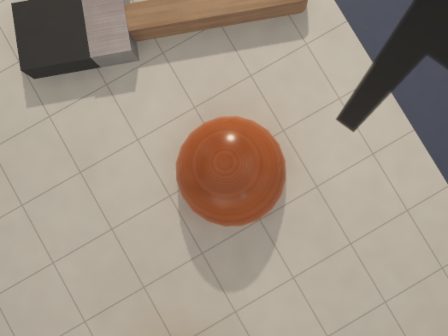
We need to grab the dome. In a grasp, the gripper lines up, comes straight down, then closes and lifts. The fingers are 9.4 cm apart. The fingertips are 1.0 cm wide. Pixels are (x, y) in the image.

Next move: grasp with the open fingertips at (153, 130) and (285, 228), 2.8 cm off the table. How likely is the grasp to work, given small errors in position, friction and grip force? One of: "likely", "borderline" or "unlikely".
unlikely
